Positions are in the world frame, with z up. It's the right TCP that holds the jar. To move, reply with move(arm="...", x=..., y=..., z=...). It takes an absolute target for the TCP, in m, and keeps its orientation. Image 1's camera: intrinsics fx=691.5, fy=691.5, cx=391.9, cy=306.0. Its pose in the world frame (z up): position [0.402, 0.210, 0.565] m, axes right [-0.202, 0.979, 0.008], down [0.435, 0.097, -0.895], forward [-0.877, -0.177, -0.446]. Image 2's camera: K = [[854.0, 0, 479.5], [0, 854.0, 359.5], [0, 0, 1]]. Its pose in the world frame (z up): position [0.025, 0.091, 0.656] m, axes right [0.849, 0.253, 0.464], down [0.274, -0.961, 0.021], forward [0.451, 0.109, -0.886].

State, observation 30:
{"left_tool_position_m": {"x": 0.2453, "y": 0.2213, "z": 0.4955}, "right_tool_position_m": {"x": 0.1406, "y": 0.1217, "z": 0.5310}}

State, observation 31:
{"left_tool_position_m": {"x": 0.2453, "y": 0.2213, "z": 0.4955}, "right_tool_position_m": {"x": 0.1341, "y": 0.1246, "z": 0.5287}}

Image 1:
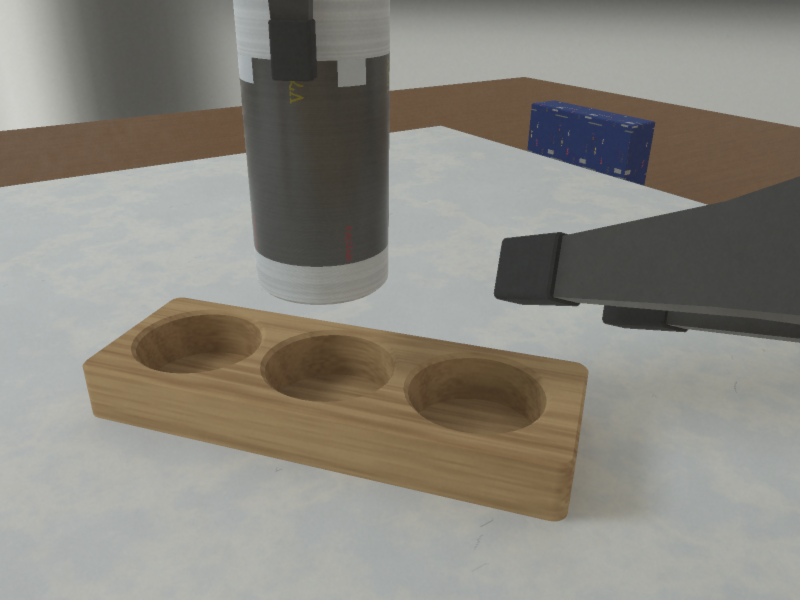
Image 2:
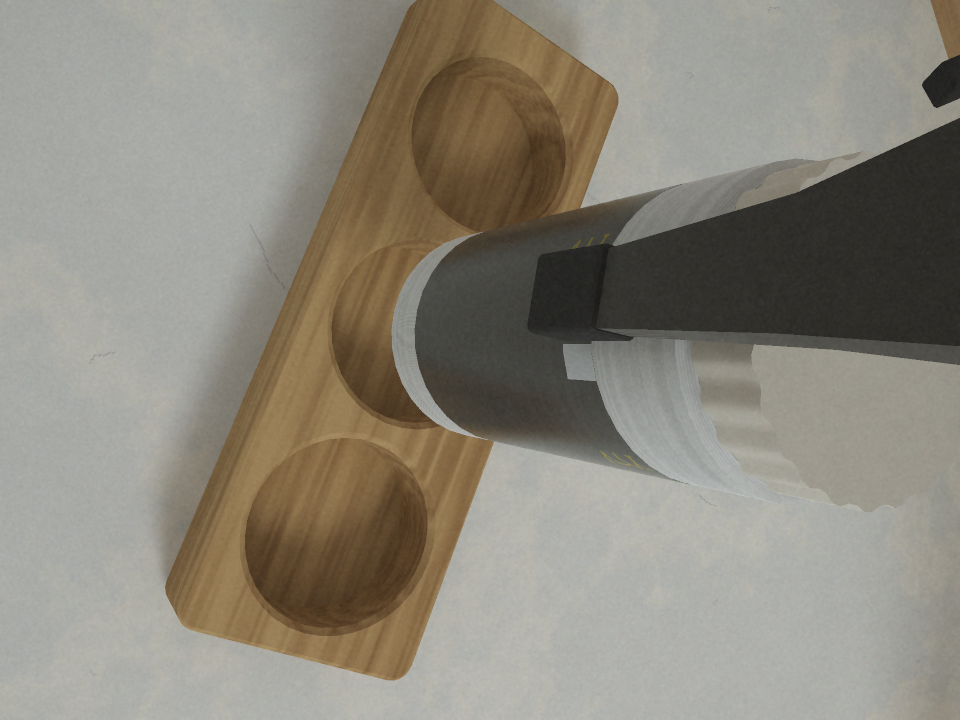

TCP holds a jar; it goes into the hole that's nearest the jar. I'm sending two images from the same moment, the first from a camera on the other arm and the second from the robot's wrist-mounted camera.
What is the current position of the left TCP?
{"x": 0.2453, "y": 0.2213, "z": 0.4955}
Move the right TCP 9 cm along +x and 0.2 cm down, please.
move(arm="right", x=0.2241, y=0.1246, z=0.5267)
